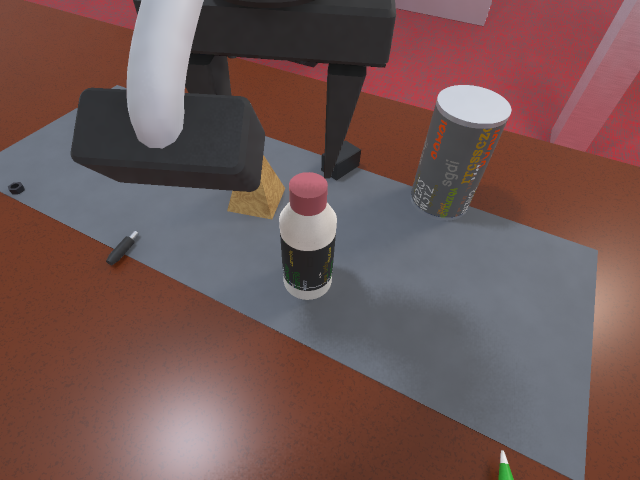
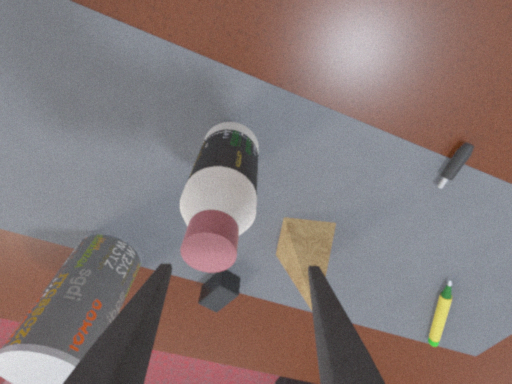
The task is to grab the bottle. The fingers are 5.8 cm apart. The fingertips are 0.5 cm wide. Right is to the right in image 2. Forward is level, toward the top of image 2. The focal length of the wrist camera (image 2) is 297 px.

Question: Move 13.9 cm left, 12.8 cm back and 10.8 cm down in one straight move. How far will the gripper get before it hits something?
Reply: About 15.9 cm

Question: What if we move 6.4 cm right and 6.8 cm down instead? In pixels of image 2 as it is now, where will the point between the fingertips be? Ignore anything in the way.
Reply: (352, 183)

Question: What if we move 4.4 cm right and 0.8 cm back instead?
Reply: (341, 282)
